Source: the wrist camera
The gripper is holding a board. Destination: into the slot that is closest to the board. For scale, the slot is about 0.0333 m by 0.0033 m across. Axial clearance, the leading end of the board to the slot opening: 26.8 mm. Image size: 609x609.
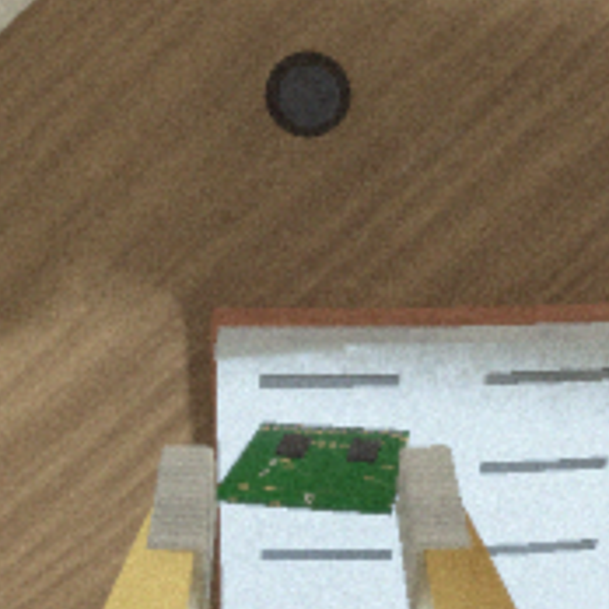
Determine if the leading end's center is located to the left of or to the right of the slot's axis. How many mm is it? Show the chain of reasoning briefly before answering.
Leading end at (335, 429), slot at (329, 381)
Gap along the axis ≈ 26.8 mm
Pushed straight in, it lands at (331, 382)
Its miss has a component of 1.0 px to the right
Scale that way ≈ 4.23 px/mm
Offset = 1.0 / 4.23 = 0.2 mm
So: 0.2 mm right

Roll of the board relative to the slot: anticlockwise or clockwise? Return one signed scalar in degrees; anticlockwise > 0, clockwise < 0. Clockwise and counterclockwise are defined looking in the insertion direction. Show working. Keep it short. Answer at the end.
Across its leading end, its midline runs from (262, 424) to (410, 433)
Matched to the slot, that would run from (262, 424) to (409, 433)
So it's rolled about 0°
So: 0

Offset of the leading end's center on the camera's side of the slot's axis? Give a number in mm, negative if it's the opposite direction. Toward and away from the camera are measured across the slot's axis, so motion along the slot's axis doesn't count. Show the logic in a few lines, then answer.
Leading end at (335, 429), slot at (329, 381)
Gap along the axis ≈ 26.8 mm
Pushed straight in, it lands at (331, 382)
Its miss has a component of 1.3 px further from the camera
Scale that way ≈ 3.88 px/mm
Offset = 1.3 / 3.88 = 0.3 mm
So: -0.3

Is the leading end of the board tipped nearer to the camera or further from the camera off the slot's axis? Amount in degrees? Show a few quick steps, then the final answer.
Leading end at (335, 429)
30 mm back along its center line: (313, 479)
If it were straight, that would be at (342, 495)
The difference has a component of 17.4 px nearer to the camera
At about 4.68 px/mm, that's 17.4 / 4.68 = 3.7 mm
Its rear end leans asin(3.7 / 30) = 7° that way, so its leading end points further from the camera
So: 7° further

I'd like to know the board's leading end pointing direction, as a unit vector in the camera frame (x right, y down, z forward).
[0.18, -0.04, 0.98]

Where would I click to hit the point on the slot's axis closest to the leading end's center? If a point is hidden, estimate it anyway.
(334, 428)

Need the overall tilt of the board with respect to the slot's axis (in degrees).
12
